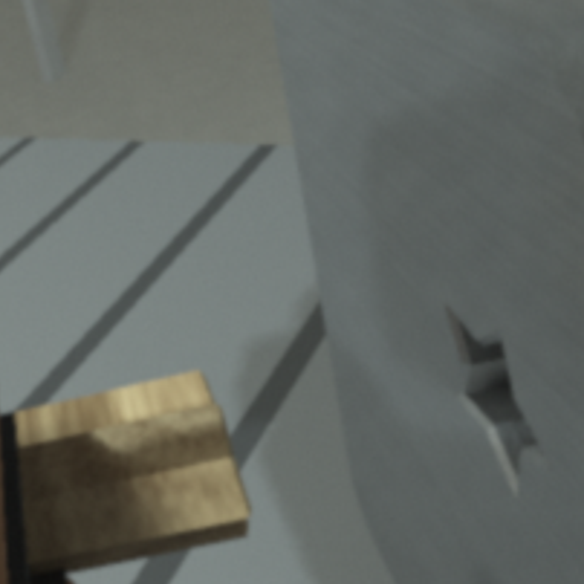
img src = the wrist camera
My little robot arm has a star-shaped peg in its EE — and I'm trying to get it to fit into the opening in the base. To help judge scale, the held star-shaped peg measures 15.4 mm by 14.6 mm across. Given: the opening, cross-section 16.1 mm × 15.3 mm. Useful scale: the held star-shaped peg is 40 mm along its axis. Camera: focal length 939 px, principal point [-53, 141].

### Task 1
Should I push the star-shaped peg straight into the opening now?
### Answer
Yes. It's lined up and straight, so push it straight in.
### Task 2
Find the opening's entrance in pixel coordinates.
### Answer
[490, 397]
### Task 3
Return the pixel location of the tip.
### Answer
[229, 452]
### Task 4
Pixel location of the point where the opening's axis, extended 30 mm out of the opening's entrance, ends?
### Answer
[159, 468]
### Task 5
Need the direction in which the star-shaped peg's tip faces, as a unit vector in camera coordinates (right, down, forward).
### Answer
[0.96, -0.25, -0.12]
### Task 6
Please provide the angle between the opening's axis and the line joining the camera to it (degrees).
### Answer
72
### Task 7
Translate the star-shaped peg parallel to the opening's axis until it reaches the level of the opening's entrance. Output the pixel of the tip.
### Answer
[490, 396]
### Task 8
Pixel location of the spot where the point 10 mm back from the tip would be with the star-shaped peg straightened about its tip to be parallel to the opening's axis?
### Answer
[123, 475]
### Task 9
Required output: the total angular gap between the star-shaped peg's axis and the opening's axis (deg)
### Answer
0
